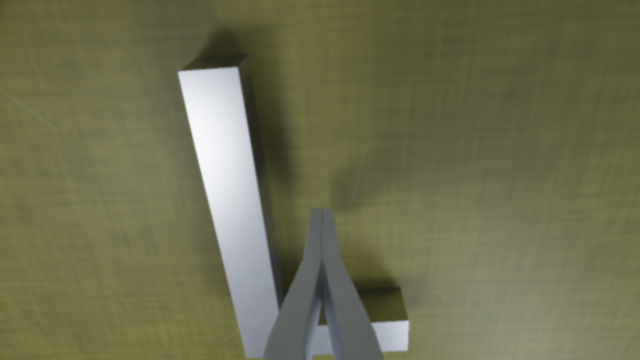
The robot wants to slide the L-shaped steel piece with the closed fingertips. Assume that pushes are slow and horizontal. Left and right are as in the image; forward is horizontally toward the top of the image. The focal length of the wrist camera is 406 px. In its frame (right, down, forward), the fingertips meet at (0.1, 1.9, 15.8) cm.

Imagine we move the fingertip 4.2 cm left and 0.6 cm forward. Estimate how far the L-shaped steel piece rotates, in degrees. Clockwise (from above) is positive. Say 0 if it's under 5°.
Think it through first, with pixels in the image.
The push goes from (322, 228) to (212, 216).
In the image, it goes mostly left.
The center of mass is at (278, 257). Projected to the push's height, it's at (277, 264).
The push's line passes above the center of mass.
Pushing left, above the center of mass, turns it counterclockwise.
Answer: -15

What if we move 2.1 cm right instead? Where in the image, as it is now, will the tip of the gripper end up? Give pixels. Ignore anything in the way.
(375, 228)

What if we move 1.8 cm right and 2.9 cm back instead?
(365, 284)
